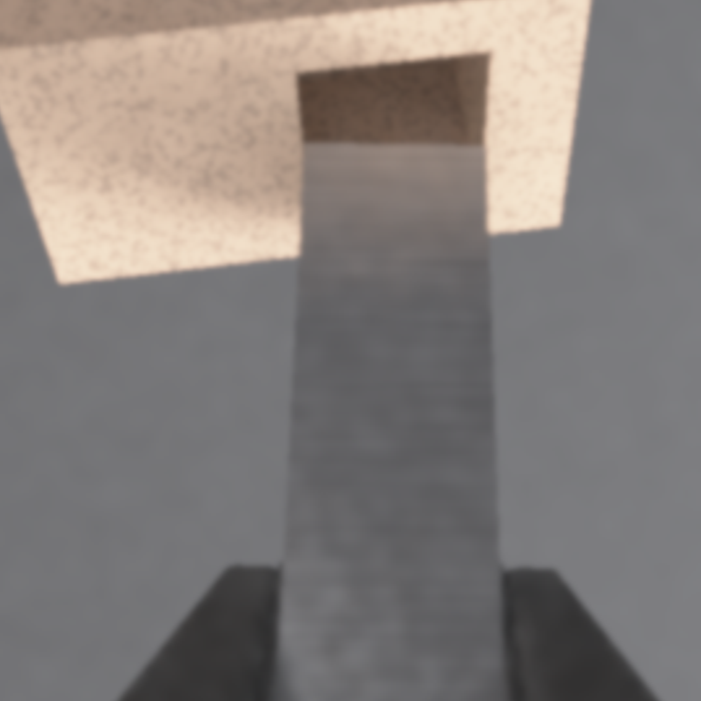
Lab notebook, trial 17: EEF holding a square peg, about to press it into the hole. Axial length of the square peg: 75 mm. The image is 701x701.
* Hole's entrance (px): (394, 137)
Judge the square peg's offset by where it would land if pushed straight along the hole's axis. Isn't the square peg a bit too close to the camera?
No
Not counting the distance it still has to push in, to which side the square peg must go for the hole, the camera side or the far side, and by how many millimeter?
To the camera side, 2.6 mm.
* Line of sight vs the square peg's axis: 46 degrees
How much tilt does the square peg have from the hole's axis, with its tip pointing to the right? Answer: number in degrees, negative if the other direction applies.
8
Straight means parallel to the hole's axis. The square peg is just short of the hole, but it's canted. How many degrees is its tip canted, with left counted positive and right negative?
-8°
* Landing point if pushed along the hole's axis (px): (385, 161)
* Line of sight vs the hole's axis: 44 degrees
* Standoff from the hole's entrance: 6.1 mm
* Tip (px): (394, 210)
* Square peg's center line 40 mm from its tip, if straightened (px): (465, 591)
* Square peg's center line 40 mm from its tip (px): (391, 594)
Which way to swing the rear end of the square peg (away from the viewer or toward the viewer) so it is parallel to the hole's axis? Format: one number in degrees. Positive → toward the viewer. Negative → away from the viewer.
-2
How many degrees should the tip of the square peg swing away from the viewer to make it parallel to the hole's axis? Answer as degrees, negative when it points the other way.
-2
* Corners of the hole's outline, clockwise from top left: (294, 72), (491, 50), (482, 195), (308, 215)
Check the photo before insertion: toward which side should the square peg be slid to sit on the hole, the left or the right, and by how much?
The right, 1.3 mm
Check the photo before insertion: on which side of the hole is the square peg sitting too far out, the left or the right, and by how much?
The left, 1.3 mm
